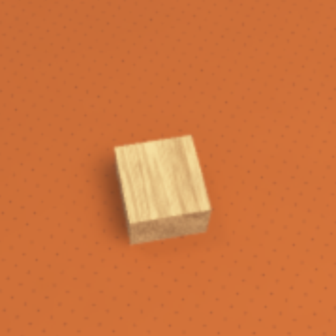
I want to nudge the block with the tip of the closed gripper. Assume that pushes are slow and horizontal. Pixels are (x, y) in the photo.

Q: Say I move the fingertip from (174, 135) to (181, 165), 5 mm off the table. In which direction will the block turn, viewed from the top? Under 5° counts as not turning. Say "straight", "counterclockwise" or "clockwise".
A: clockwise
